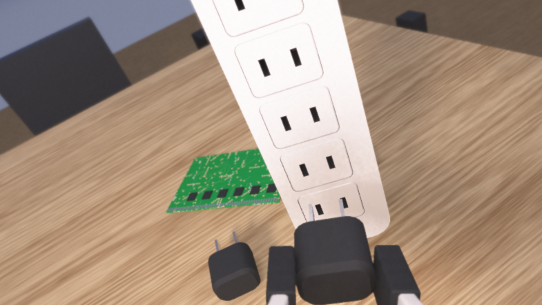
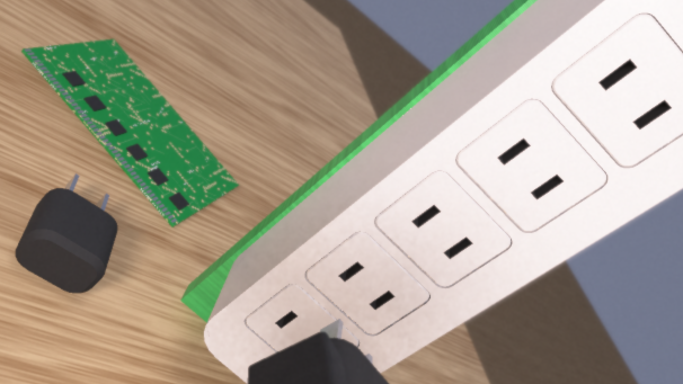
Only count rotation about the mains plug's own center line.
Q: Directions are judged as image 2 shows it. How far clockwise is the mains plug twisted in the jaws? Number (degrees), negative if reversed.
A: -11
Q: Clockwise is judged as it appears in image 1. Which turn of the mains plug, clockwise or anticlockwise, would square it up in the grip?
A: Clockwise
